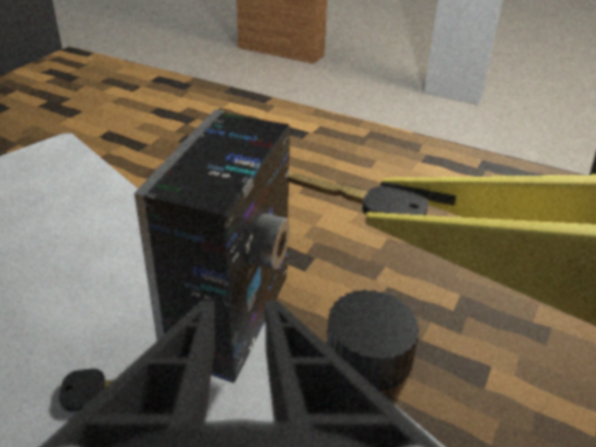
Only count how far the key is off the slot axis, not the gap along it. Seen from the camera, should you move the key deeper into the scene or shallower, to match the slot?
Deeper
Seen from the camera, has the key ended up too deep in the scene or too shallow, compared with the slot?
Too shallow
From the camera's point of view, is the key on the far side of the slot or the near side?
The near side
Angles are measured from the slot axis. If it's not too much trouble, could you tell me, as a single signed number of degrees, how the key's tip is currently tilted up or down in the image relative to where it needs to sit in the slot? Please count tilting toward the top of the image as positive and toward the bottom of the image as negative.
+3°
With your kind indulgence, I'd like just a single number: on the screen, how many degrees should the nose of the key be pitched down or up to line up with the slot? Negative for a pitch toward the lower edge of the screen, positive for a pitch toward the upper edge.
-3°
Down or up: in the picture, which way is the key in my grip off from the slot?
up
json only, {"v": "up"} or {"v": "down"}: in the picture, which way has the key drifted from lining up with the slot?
{"v": "up"}
